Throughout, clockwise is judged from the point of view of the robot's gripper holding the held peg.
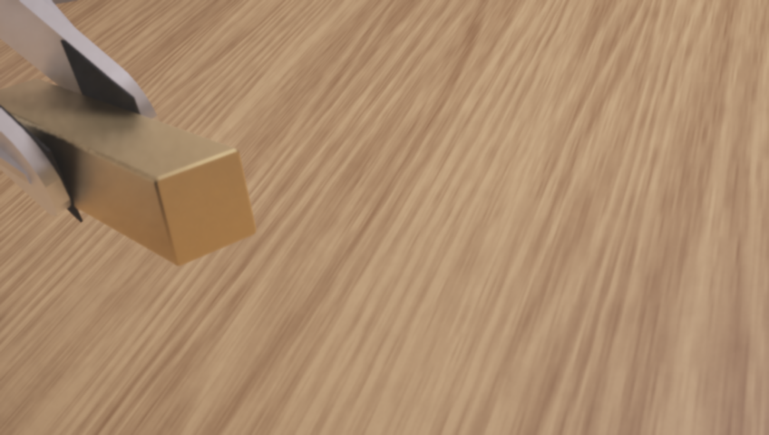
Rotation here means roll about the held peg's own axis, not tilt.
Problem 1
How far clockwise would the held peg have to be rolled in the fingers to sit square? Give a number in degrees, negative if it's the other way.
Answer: 14
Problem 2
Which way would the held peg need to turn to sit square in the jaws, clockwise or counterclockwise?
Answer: clockwise
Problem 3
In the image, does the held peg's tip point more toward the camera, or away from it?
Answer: toward
